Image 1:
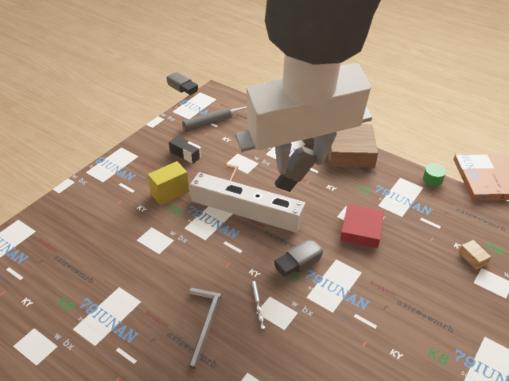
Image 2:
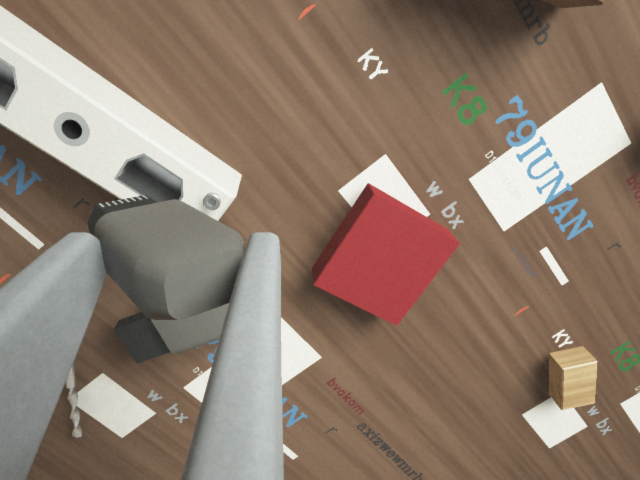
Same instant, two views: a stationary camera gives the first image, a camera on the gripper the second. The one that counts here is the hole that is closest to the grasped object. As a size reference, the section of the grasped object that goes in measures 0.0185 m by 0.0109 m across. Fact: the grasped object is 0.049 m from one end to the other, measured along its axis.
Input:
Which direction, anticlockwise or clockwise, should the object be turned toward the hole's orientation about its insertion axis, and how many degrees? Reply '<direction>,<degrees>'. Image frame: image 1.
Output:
clockwise,38
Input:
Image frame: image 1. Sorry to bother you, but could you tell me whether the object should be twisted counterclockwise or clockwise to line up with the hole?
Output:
Clockwise
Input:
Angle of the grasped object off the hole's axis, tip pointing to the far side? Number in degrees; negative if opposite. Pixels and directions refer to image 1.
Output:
-15
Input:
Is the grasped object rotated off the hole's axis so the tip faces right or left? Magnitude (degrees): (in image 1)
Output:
left, 32 degrees
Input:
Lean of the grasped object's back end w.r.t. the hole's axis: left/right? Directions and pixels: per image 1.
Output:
right
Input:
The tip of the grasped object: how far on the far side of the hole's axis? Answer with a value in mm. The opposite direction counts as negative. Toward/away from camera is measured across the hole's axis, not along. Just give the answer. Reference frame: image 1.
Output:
-3
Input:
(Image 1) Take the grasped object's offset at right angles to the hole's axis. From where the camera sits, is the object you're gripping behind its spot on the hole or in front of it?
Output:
In front
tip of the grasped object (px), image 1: (281, 186)
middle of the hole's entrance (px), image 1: (281, 202)
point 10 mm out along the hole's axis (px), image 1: (281, 195)
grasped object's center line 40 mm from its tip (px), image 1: (303, 158)
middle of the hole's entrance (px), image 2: (153, 182)
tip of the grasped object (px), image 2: (124, 218)
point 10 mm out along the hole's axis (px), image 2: (144, 191)
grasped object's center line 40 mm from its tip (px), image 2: (188, 268)
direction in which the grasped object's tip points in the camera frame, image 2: [-0.63, -0.29, 0.72]
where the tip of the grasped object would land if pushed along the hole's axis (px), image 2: (148, 188)
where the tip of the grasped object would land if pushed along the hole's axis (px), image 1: (280, 204)
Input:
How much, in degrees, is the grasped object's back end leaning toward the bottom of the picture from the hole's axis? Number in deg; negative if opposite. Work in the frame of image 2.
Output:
-1
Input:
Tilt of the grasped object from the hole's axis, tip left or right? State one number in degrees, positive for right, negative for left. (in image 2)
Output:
-35
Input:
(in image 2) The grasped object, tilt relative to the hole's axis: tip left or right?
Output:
left
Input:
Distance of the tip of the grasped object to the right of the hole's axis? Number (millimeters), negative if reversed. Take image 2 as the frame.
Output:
-2
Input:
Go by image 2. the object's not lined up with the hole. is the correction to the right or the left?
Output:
to the right
